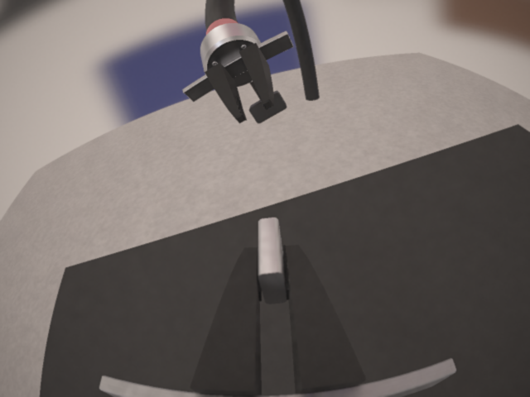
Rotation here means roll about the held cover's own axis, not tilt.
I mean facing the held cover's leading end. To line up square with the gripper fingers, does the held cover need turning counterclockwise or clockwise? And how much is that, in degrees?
5° counterclockwise
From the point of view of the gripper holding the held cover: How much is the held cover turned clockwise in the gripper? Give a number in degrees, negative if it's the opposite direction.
-5
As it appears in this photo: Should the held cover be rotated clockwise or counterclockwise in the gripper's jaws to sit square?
clockwise
